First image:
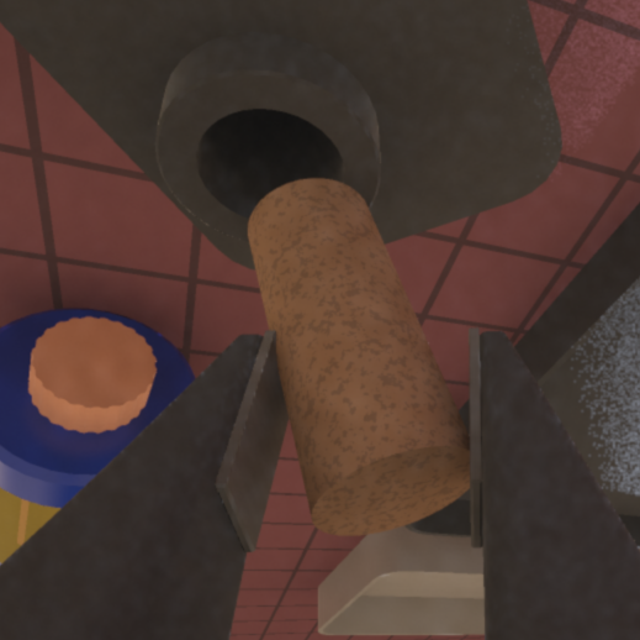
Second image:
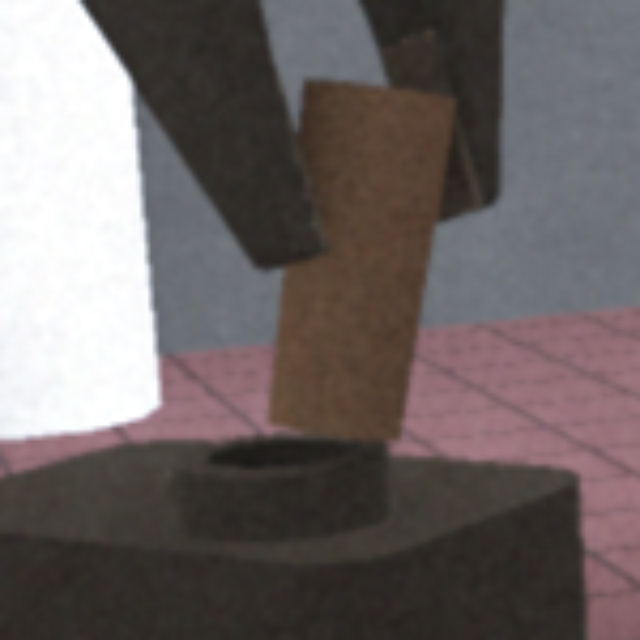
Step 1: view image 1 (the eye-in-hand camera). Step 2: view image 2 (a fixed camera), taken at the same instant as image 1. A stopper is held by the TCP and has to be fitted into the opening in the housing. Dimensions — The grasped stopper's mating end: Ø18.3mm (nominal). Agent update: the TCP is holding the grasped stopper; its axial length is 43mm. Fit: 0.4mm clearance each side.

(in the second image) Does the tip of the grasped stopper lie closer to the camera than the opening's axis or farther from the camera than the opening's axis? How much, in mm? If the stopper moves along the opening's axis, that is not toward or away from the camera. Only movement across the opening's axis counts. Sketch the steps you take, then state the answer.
The second image: tip at (333, 432), opening at (279, 453)
The first image: tip at (310, 227), opening at (272, 171)
Let g be the gap along the axis, d the offset away from the second image's camera, and s the offset to the right in the second image
s ≈ 7.2 mm
In the second image it looks 2.1 mm out along the axis: 0.98 g + 0.19 d = 2.1
In the first image it looks 6.9 mm out along the axis: 0.64 g - 0.74 d + 0.22 s = 6.9
Solving: g = 3.0 mm, d = -4.6 mm
Answer: 4.6 mm closer
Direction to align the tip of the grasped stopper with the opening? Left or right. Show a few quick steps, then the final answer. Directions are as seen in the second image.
Tip at (333, 432), opening at (279, 453)
Gap along the axis ≈ 3.1 mm
Pushed straight in, it lands at (335, 455)
Its miss has a component of 55.7 px right
Scale that way ≈ 7.73 px/mm
Offset = 55.7 / 7.73 = 7.2 mm
Answer: Left
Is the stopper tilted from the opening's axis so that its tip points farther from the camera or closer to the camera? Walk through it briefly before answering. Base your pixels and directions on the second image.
If it were straight, the stopper would be seen about 79° from end-on
It's seen about 86° from end-on
Its rear end leans 86 - 79 = 7° farther from the camera, so its tip points closer to the camera
Answer: Closer
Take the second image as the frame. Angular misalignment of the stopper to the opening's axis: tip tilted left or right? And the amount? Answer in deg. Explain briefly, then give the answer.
Tip at (333, 432)
30 mm back along its center line: (365, 196)
If it were straight, that would be at (316, 195)
The difference has a component of 49.4 px right
At about 7.95 px/mm, that's 49.4 / 7.95 = 6.2 mm
Its rear end leans asin(6.2 / 30) = 12° that way, so its tip points left
Answer: 12 deg left
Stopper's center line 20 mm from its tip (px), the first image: (346, 334)
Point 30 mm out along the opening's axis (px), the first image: (261, 350)
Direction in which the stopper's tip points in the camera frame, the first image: [-0.36, -0.79, 0.50]
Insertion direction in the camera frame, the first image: [-0.13, -0.83, 0.55]
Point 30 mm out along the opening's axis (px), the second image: (260, 220)
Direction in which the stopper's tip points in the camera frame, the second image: [-0.14, 0.98, 0.16]
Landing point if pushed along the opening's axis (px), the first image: (311, 212)
